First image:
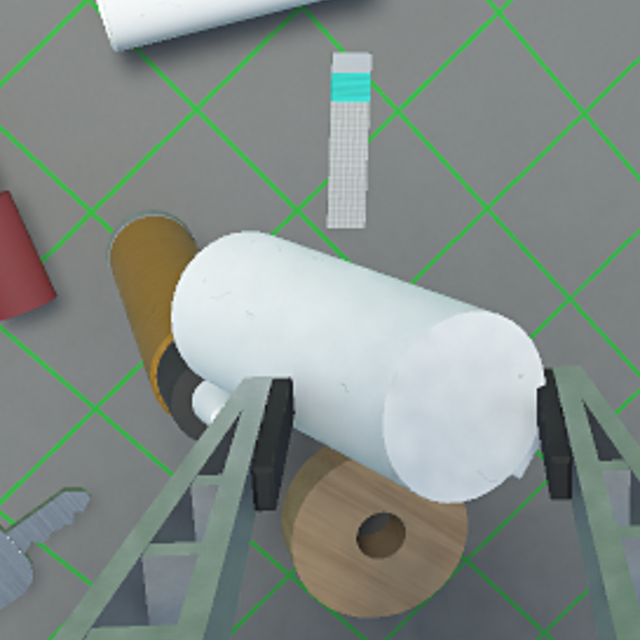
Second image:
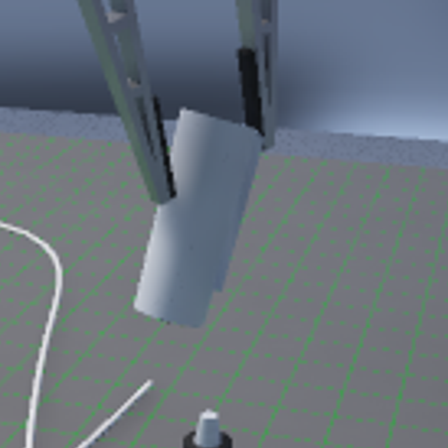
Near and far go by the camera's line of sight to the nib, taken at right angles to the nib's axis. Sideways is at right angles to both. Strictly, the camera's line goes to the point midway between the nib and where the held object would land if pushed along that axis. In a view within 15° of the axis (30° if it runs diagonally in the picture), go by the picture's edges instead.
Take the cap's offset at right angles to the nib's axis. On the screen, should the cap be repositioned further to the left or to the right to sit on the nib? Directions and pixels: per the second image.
It should be repositioned further to the right.
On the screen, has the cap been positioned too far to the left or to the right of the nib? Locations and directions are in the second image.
It has been positioned too far to the left.
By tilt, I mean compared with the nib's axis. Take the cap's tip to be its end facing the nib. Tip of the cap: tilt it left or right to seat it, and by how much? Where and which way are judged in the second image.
Right by 14°
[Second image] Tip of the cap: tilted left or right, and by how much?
Left by 14°
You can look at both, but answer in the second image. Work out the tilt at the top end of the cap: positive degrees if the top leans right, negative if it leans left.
+14°
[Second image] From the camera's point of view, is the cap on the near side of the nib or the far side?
The far side.
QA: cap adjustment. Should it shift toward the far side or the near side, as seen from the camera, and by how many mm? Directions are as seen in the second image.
Near side, 19.4 mm
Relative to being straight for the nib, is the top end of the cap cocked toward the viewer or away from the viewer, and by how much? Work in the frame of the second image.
Away from the viewer, 12°
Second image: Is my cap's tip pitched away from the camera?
No.
